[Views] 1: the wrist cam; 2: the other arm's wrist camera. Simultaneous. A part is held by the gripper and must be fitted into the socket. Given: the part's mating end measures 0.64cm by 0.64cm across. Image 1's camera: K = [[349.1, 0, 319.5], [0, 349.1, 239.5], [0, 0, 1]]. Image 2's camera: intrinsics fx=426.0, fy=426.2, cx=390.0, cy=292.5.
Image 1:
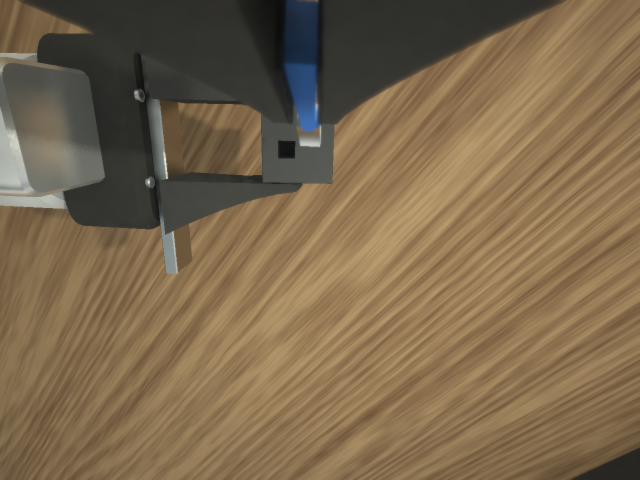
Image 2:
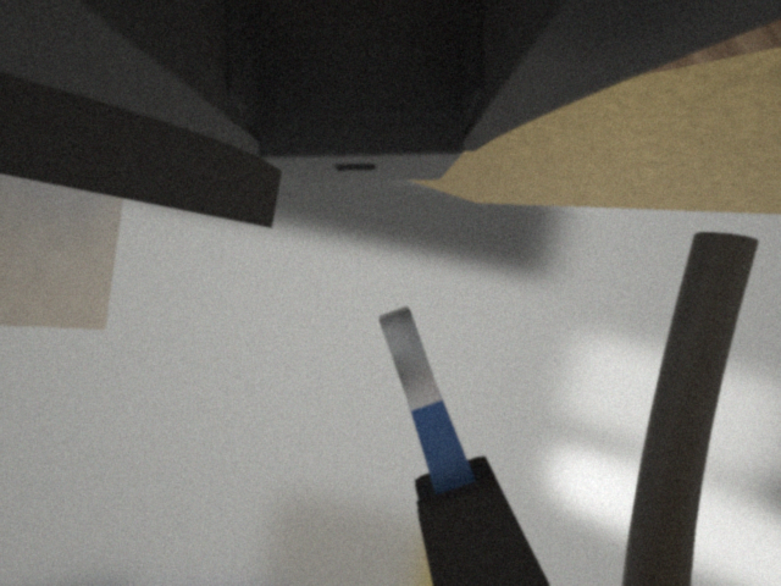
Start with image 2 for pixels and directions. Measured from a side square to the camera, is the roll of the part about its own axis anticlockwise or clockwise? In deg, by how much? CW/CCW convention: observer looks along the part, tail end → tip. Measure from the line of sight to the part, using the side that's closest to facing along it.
Anticlockwise, 1 degree

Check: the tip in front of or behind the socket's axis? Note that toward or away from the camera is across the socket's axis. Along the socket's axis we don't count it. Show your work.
Tip at (393, 312), socket at (355, 167)
Gap along the axis ≈ 26.6 mm
Pushed straight in, it lands at (390, 174)
Its miss has a component of 7.5 px away from the viewer
Scale that way ≈ 0.86 px/mm
Offset = 7.5 / 0.86 = 8.7 mm
Answer: Behind

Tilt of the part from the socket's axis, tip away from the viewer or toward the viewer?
Away

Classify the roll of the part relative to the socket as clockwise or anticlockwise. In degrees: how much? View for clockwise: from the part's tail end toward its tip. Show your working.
Across its tip, its midline runs from (378, 317) to (408, 306)
Matched to the socket, that would run from (378, 317) to (408, 307)
So it's rolled about 2° clockwise
Answer: Clockwise, 2 degrees

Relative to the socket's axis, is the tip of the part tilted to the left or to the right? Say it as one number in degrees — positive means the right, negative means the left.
-18

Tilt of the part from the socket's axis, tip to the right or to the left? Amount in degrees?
Left, 18 degrees
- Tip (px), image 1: (310, 136)
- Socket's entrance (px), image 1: (286, 149)
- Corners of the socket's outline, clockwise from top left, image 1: (278, 140), (295, 141), (295, 158), (278, 158)
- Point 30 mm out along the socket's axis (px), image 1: (282, 155)
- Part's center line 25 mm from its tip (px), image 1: (308, 107)
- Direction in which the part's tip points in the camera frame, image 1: [0.00, 0.00, 1.00]
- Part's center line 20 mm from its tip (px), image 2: (426, 405)
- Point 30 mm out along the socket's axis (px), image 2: (360, 340)
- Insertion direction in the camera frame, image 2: [-0.02, -0.99, -0.13]
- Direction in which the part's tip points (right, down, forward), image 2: [-0.33, -0.94, -0.07]
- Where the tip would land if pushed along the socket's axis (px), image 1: (309, 134)

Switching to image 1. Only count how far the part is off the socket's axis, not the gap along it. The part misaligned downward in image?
No

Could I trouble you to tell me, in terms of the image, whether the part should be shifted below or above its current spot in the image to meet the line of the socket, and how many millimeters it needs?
Below, 5.7 mm

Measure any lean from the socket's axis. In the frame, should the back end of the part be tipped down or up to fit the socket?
down

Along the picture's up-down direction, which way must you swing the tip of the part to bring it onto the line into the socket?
Upward
